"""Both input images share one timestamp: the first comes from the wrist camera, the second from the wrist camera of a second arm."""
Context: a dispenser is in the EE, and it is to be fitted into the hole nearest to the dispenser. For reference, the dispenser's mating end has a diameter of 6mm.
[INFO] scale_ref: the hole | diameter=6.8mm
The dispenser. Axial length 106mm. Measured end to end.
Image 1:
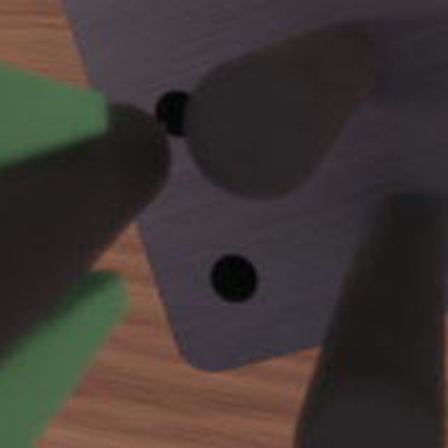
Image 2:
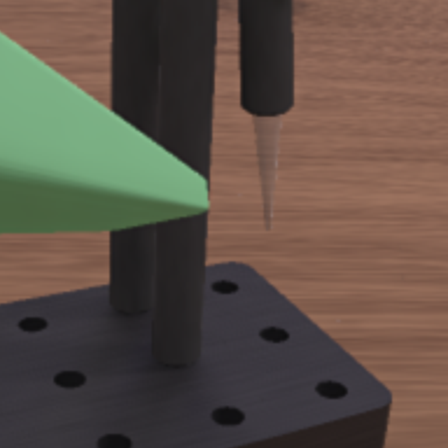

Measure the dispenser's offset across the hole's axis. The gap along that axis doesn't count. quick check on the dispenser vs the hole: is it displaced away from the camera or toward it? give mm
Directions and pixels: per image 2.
toward the camera, 2.1 mm
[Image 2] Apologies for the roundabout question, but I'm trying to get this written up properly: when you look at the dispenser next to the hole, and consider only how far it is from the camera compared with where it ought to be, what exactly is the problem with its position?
It's too close to the camera
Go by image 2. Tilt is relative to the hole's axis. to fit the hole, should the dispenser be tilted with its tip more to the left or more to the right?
left
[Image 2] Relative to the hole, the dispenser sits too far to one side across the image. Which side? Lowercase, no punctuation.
left
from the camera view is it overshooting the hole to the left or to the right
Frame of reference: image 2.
to the left
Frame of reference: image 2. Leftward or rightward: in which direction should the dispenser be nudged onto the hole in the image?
Rightward
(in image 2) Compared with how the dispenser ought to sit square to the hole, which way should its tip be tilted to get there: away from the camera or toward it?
Toward it
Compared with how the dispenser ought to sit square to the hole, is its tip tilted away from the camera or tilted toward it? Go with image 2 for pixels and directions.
Away from the camera
